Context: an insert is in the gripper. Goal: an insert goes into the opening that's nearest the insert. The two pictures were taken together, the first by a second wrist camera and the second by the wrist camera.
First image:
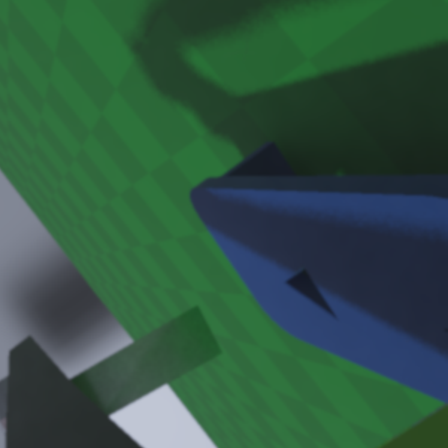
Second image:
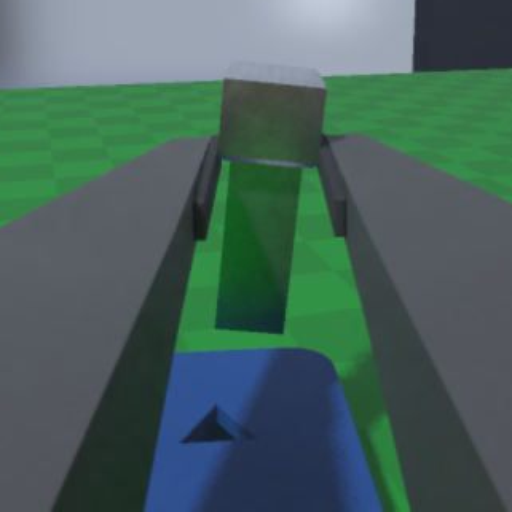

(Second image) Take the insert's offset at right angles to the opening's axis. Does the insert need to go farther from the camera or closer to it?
Closer to the camera, by 2.0 mm.
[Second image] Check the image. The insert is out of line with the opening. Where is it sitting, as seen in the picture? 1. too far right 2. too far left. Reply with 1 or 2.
1
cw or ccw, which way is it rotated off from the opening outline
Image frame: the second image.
cw
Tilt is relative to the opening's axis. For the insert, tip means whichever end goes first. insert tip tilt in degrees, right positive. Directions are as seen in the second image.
-6
